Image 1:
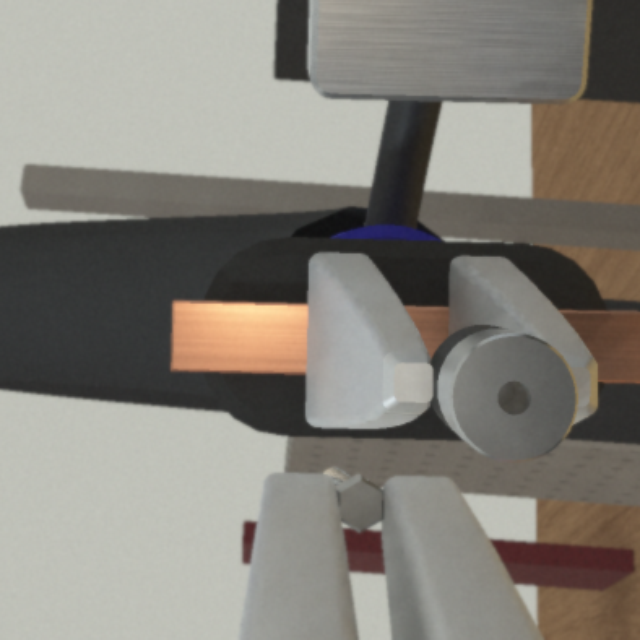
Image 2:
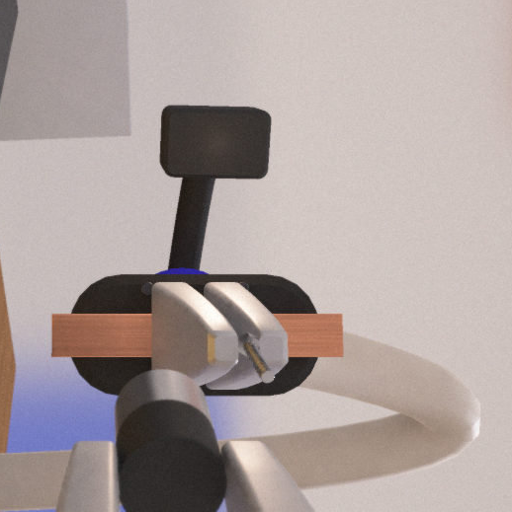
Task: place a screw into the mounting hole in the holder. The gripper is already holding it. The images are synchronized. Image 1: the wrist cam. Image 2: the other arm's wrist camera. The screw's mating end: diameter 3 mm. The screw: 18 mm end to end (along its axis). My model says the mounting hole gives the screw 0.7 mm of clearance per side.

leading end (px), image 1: (333, 480)
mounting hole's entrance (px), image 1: (514, 398)
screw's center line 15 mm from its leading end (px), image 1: (356, 500)
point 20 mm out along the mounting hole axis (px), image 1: (546, 415)
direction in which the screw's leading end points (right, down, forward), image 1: [-0.08, 0.09, 0.99]
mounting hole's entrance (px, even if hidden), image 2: (161, 411)
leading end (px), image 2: (267, 377)
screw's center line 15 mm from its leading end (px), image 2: (249, 347)
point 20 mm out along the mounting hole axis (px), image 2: (154, 364)
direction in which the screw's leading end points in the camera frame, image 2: [0.09, 0.29, -0.95]
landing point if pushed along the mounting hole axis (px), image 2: (297, 445)
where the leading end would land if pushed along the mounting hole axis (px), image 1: (321, 445)

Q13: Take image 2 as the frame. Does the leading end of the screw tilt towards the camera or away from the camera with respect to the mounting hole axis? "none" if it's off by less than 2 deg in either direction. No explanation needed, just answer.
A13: away

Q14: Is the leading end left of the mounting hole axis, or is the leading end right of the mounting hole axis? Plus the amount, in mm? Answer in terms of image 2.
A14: right, 21.6 mm

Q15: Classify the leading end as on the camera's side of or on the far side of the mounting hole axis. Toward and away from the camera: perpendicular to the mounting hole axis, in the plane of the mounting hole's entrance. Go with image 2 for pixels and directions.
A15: far side

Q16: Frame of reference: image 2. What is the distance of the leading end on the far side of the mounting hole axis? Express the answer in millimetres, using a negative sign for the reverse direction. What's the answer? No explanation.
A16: 13.8

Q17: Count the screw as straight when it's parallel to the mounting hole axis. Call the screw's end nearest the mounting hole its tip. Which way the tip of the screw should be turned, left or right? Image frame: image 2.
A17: It should be turned to the left.

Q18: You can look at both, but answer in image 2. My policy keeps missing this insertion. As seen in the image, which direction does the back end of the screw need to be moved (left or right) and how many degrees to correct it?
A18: Right, 4 degrees

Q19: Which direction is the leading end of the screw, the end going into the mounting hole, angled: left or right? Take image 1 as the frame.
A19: left
